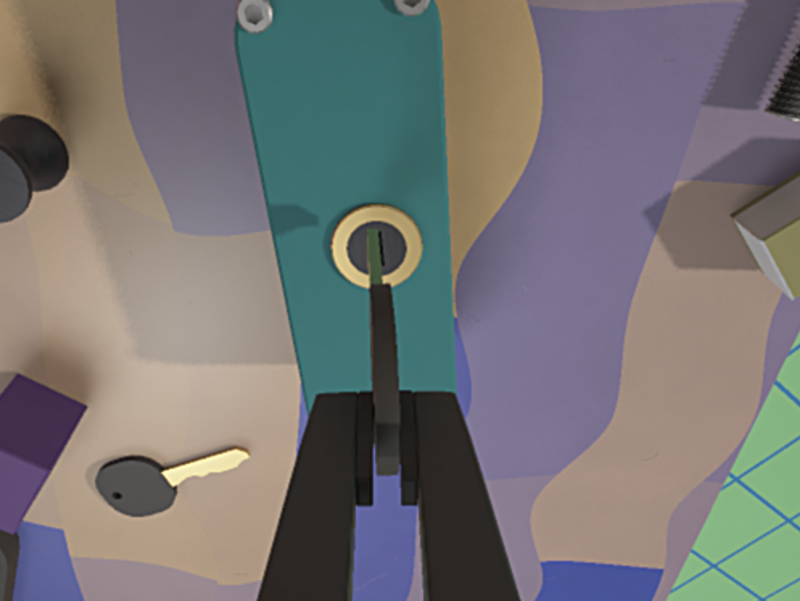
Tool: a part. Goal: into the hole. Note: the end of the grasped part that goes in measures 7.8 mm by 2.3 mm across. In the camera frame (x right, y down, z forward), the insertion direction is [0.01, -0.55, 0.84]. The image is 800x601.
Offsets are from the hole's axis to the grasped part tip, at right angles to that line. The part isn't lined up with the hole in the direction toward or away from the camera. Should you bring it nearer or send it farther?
Farther
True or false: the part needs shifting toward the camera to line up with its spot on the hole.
False
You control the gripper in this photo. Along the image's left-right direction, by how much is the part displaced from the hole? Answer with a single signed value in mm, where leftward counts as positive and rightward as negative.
+1 mm
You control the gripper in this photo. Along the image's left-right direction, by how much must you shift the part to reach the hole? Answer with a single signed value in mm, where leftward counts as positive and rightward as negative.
-1 mm
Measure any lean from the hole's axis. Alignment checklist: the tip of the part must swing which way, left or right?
right
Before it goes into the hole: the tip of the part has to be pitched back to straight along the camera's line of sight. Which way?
Away from the lens
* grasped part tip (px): (372, 239)
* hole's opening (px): (376, 249)
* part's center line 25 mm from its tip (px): (377, 302)
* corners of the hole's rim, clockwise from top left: (368, 232), (381, 231), (384, 265), (372, 266)
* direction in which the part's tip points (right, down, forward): [-0.04, -0.60, 0.80]
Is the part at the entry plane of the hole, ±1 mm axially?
no
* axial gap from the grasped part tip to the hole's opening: 8 mm
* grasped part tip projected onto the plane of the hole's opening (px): (372, 225)
